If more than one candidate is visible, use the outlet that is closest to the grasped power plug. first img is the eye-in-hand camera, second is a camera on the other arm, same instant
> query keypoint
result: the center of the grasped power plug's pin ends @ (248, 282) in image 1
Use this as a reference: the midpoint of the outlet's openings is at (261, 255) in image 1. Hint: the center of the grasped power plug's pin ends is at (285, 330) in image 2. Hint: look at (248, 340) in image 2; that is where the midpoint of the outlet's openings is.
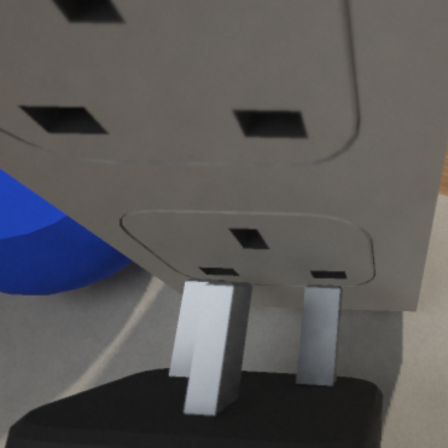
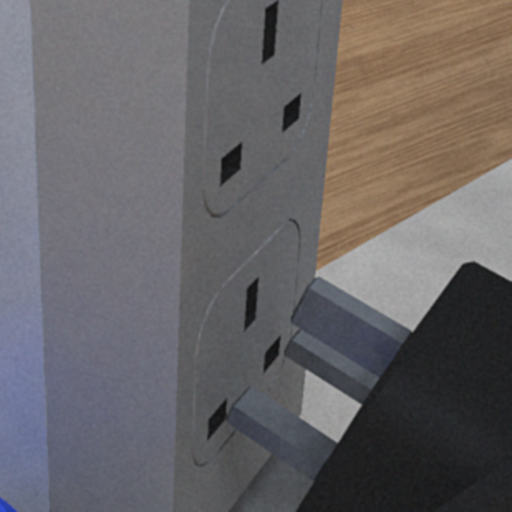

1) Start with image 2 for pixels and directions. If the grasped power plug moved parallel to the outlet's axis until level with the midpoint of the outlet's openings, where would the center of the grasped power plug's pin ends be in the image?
(250, 318)
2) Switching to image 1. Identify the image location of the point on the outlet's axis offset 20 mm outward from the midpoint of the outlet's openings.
(235, 380)
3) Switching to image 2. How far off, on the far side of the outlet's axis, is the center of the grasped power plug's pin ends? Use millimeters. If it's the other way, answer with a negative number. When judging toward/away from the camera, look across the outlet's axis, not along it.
-3
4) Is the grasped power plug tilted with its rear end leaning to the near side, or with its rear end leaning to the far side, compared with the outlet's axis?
far side
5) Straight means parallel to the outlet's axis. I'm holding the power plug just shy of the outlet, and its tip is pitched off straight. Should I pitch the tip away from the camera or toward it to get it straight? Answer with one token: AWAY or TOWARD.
AWAY
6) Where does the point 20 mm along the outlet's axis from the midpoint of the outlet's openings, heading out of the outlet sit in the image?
(367, 381)
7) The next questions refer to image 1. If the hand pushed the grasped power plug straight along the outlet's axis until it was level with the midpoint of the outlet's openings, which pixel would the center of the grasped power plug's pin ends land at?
(255, 246)
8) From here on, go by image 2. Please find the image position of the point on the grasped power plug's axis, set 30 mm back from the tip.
(461, 439)
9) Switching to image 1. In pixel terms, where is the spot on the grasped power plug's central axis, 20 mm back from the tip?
(229, 421)
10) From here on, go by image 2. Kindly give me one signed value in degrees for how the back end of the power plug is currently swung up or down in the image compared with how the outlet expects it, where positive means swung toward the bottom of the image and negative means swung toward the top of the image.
+15°
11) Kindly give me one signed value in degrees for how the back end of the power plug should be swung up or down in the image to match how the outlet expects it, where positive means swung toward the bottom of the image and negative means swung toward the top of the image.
-15°
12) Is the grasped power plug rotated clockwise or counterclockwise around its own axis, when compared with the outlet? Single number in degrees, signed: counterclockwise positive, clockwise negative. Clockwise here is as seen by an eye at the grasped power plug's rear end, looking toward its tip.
0
